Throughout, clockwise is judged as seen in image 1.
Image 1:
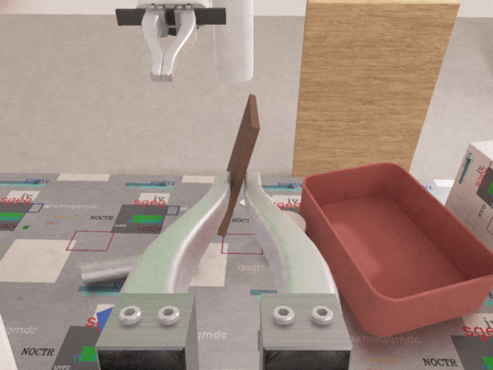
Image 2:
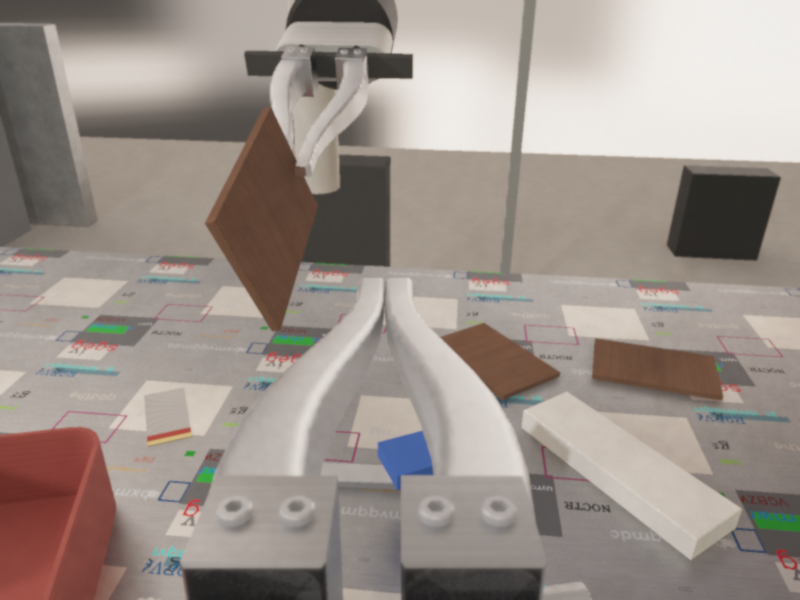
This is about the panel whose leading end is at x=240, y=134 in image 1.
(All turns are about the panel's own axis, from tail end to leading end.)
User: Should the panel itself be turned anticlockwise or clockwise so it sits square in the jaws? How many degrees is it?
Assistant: anticlockwise, 17 degrees
